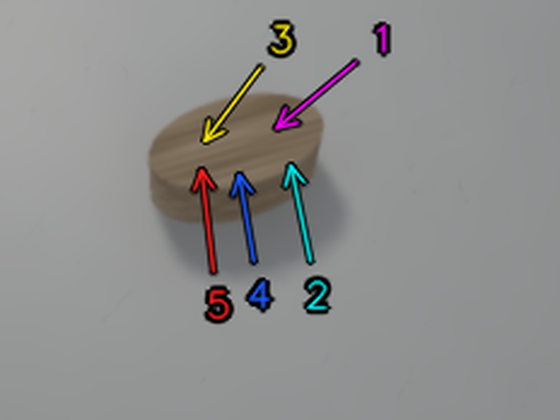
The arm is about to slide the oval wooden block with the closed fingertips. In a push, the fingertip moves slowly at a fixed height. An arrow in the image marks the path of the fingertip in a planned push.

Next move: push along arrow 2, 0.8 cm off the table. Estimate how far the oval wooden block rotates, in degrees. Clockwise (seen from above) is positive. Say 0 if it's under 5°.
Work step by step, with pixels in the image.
The push goes from (310, 261) to (291, 165).
In the image, it goes mostly up.
The center of mass is at (235, 158). Projected to the push's height, it's at (234, 164).
The push's line passes right of the center of mass.
Pushing up, right of the center of mass, turns it counterclockwise.
Answer: -28
